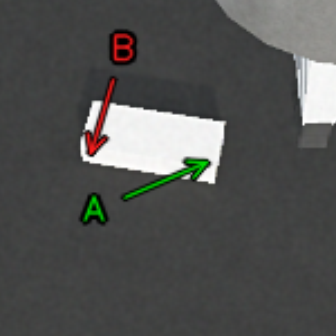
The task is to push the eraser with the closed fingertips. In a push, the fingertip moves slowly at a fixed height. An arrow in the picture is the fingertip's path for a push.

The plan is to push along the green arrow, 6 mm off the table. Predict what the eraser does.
It slides, and turns counterclockwise by about 25° (seen from above).
